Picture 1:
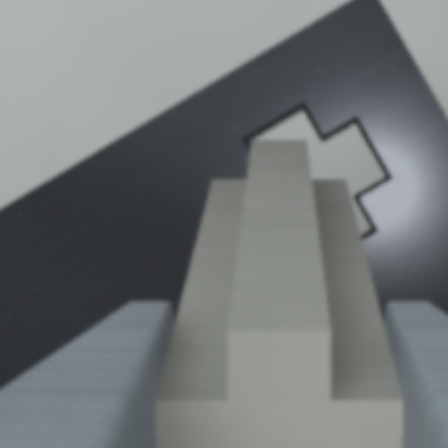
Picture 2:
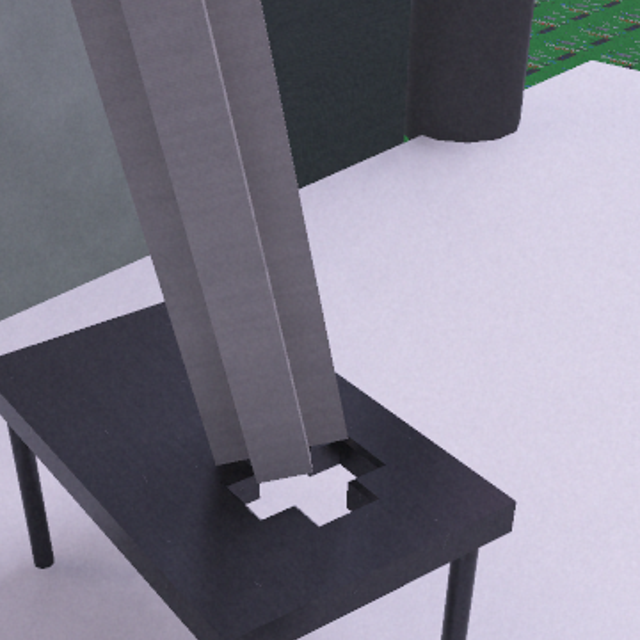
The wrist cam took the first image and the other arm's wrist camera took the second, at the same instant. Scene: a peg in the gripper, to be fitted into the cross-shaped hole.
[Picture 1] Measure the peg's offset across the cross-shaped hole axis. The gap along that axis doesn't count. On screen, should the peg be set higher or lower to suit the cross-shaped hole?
higher
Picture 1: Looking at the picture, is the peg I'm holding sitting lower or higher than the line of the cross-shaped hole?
lower
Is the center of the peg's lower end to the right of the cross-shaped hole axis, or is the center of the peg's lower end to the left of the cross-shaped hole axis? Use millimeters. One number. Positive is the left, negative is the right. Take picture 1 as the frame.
+5.5
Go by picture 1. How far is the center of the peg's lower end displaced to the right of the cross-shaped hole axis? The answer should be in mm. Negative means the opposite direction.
-5.5
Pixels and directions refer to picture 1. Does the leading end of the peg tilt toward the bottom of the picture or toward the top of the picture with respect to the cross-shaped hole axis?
up
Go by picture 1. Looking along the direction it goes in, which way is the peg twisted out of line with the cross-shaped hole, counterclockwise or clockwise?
It's twisted 31° clockwise out of line.
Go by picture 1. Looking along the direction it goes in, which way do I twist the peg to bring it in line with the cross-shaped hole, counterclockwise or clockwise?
Twist it 31° counterclockwise.
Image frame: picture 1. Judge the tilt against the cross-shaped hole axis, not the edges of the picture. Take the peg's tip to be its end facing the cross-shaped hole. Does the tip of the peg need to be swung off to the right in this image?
Yes.
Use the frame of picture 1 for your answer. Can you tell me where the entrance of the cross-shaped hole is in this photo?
(310, 184)
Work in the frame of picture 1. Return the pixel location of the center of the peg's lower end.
(279, 205)
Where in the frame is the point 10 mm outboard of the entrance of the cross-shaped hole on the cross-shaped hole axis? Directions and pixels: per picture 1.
(307, 184)
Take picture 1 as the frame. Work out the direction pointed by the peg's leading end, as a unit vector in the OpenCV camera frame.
[0.00, -0.25, 0.97]
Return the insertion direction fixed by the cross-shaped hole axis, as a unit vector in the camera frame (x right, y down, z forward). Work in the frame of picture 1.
[0.07, -0.07, 1.00]
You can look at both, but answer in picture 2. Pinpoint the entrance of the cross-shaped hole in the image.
(303, 473)
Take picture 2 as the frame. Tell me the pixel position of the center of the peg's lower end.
(279, 434)
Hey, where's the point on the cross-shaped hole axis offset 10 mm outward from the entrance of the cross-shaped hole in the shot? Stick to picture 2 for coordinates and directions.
(303, 428)
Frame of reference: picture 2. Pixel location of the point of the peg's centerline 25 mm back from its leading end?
(251, 324)
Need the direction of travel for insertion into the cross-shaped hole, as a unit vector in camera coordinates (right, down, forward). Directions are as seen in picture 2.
[0.03, 0.78, 0.62]
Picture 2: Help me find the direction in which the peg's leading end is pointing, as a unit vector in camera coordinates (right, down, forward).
[0.22, 0.71, 0.67]
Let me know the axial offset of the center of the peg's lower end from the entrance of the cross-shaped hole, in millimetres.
5.1
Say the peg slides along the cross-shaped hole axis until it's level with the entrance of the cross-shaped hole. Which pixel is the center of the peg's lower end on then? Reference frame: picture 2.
(279, 457)
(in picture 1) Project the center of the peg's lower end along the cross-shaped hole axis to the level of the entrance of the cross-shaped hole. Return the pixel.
(281, 205)
